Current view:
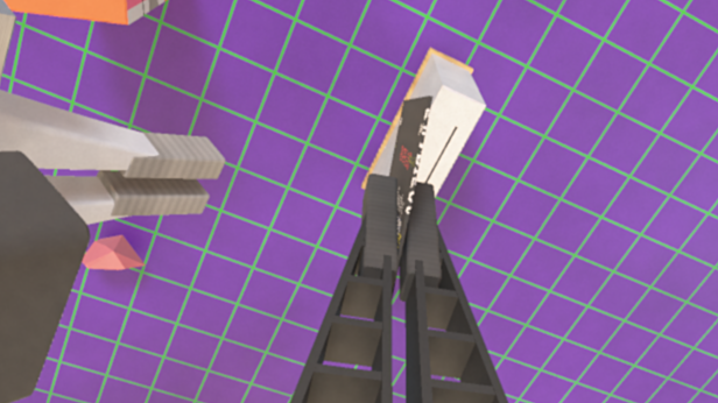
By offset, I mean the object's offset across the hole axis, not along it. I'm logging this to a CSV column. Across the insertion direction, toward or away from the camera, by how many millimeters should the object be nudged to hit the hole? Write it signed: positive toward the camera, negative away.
-22.8
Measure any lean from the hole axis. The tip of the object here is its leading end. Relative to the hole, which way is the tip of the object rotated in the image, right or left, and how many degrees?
Left, 4 degrees
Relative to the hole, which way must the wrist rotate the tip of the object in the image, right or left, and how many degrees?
Right, 4 degrees
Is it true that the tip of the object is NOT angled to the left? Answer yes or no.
no
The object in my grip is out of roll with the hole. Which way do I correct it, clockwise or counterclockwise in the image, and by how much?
Clockwise, by 14°.
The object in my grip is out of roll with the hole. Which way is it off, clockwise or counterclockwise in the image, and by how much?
Counterclockwise, by 14°.
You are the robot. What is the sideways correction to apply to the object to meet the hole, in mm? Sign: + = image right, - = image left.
+14.2 mm
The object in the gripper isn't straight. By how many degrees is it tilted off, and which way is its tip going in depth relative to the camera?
18°, tip away from the camera
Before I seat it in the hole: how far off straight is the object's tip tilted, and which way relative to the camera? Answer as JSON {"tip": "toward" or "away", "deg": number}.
{"tip": "away", "deg": 18}
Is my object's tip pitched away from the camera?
Yes.
